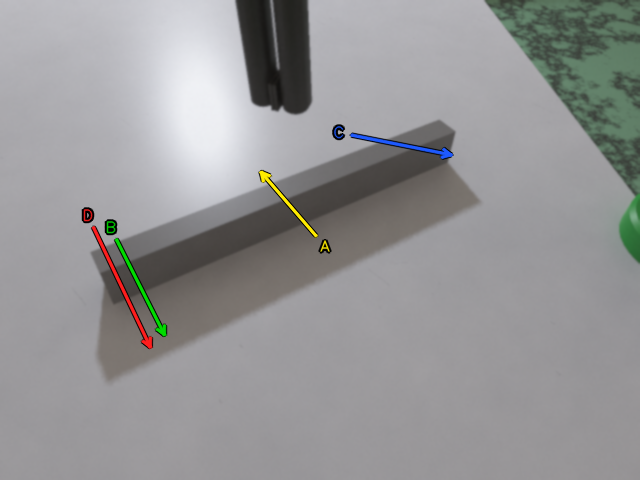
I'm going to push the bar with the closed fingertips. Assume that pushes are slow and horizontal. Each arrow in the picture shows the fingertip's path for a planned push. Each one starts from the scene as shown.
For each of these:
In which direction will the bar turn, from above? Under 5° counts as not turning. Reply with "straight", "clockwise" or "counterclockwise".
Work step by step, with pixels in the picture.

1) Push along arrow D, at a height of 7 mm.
Center of mass: (297, 200)
Path: (93, 227) to (150, 346)
Looking along the push, its line passes 131 mm right of the center of mass.
Pushing on the right turns it counterclockwise.
Answer: counterclockwise

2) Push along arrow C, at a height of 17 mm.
Center of mass: (297, 200)
Path: (351, 135) to (450, 154)
Looking along the push, its line passes 87 mm left of the center of mass.
Pushing on the left turns it clockwise.
Answer: clockwise
